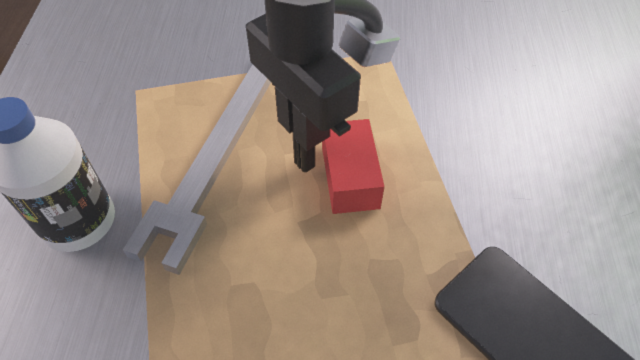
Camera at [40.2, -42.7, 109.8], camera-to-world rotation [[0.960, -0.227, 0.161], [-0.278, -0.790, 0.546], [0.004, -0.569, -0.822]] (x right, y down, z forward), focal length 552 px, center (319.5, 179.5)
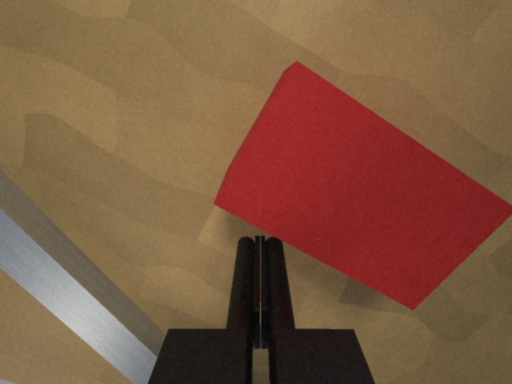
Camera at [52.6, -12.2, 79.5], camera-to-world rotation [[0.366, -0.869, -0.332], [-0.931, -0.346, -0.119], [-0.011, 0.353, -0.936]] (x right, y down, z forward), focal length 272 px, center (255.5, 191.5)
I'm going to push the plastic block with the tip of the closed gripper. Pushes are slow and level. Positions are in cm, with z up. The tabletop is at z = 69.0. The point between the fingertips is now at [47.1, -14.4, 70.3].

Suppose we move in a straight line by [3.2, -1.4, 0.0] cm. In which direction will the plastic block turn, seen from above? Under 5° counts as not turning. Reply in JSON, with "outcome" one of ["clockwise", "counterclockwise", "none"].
{"outcome": "none"}

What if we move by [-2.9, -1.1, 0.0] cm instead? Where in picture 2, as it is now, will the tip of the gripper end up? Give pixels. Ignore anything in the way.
[258, 311]
